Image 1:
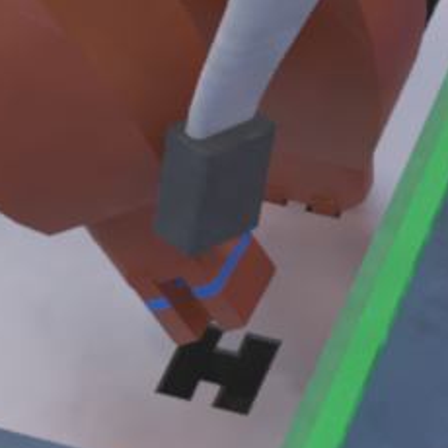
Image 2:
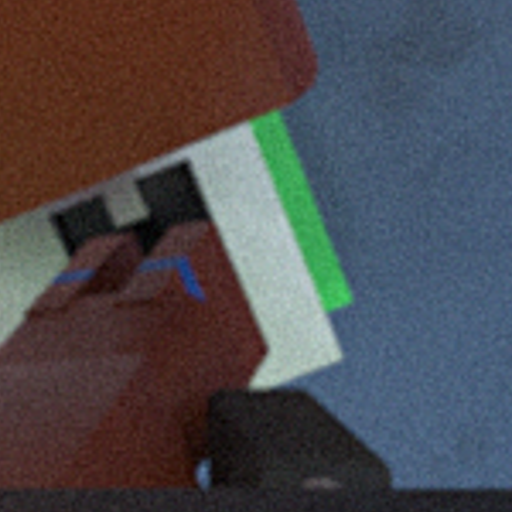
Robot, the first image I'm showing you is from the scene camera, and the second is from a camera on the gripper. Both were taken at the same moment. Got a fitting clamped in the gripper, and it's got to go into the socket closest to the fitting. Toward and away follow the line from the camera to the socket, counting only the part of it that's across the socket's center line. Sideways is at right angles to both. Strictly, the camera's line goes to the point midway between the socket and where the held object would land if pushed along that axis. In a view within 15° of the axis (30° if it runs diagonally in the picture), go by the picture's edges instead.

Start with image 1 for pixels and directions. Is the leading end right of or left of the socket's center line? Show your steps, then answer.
Leading end at (228, 308), socket at (218, 366)
Gap along the axis ≈ 14.5 mm
Pushed straight in, it lands at (233, 360)
Its miss has a component of 15.4 px right
Scale that way ≈ 5.73 px/mm
Offset = 15.4 / 5.73 = 2.7 mm
So: right

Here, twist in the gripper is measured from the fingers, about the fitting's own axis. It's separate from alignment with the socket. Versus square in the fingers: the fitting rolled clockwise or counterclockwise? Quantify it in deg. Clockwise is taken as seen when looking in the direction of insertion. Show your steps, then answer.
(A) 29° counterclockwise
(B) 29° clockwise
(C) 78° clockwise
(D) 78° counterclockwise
Across its leading end, its midline runs from (195, 317) to (260, 299)
Square in the fingers, that would run from (207, 303) to (249, 313)
So it's rolled about 29° counterclockwise
So: A

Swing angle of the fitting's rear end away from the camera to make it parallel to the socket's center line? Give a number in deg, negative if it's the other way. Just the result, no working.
-23

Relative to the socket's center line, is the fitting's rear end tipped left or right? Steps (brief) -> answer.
Leading end at (228, 308)
50 mm back along its center line: (61, 81)
If it were straight, that would be at (205, 102)
The difference has a component of 143.7 px left
At about 6.41 px/mm, that's 143.7 / 6.41 = 22.4 mm
Its rear end leans asin(22.4 / 50) = 27° that way, so its leading end points right
So: left

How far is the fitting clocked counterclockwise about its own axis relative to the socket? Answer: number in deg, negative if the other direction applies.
2
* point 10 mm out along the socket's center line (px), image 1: (214, 330)
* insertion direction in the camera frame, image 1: [-0.02, 0.68, 0.73]
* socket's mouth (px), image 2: (144, 248)
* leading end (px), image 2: (180, 290)
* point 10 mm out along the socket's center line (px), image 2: (160, 290)
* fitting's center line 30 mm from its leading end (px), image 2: (46, 466)
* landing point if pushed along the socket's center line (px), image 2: (155, 228)
